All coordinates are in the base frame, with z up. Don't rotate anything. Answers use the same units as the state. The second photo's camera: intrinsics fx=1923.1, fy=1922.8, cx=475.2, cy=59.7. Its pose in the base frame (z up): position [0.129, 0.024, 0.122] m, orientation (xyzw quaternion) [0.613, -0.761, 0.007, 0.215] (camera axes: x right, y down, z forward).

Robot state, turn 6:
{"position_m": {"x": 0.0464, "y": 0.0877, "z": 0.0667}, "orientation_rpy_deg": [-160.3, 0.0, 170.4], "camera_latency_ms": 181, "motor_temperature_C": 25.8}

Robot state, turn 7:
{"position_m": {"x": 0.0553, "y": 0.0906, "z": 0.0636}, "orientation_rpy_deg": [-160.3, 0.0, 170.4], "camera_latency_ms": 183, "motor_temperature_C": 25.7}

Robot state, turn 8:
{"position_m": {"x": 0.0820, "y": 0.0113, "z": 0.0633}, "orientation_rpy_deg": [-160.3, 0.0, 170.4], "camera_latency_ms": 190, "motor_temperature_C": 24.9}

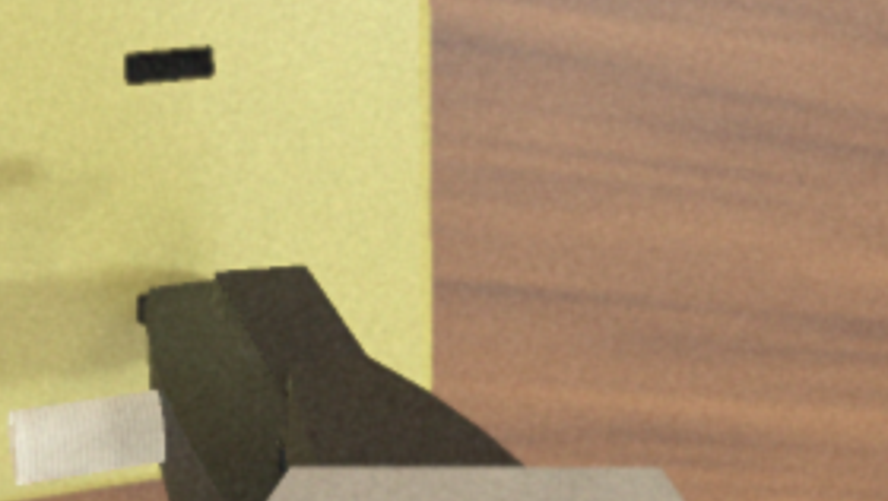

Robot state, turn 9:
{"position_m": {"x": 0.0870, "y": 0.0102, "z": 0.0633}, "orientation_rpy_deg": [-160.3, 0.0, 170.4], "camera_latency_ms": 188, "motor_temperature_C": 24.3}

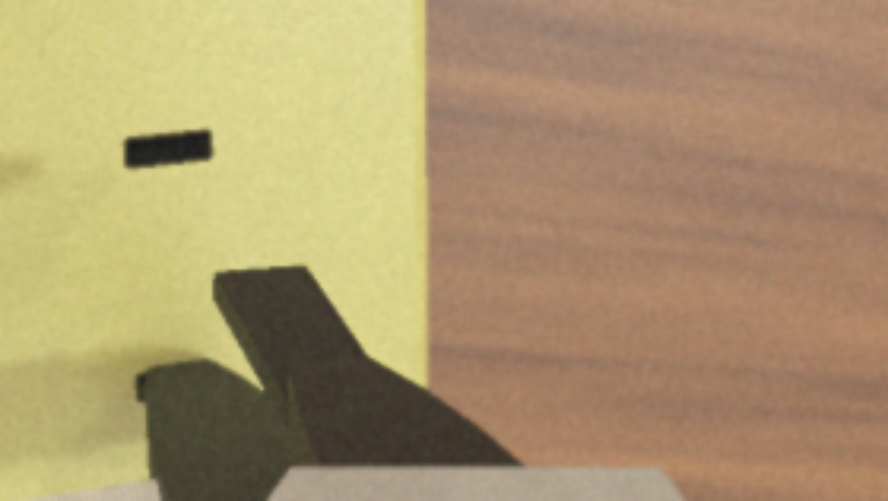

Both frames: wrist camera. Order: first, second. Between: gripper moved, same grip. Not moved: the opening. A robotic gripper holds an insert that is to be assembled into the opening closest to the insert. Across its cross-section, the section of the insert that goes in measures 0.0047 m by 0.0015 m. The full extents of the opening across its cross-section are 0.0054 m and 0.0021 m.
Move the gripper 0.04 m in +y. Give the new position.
{"x": 0.0870, "y": 0.0502, "z": 0.0633}

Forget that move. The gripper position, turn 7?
{"x": 0.0553, "y": 0.0906, "z": 0.0636}

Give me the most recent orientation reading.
[-160.3, 0.0, 170.4]

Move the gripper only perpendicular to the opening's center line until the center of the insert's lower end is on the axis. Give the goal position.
{"x": 0.0871, "y": 0.0104, "z": 0.0633}
